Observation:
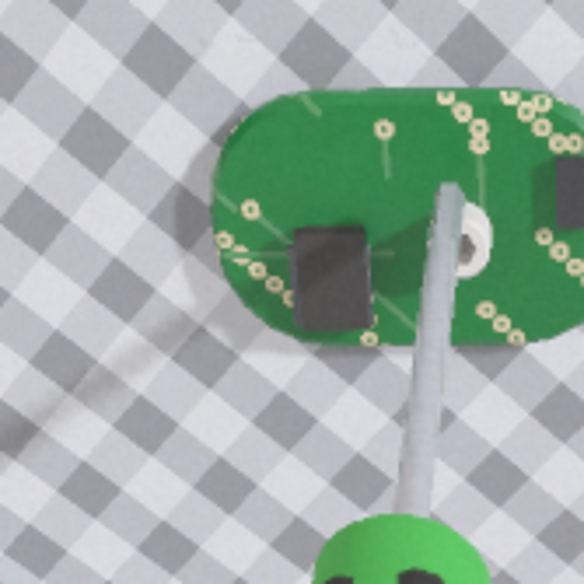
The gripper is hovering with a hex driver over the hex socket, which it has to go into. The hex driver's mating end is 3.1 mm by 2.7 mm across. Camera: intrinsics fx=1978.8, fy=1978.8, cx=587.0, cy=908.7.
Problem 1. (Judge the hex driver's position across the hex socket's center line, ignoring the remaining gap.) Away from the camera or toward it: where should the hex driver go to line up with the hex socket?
Away from it
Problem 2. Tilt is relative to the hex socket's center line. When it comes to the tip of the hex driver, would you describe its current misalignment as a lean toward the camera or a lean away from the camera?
Toward
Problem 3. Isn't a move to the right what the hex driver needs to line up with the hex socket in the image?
Yes
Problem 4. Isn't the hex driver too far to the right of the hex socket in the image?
No
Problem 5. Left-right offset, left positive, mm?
1.4 mm
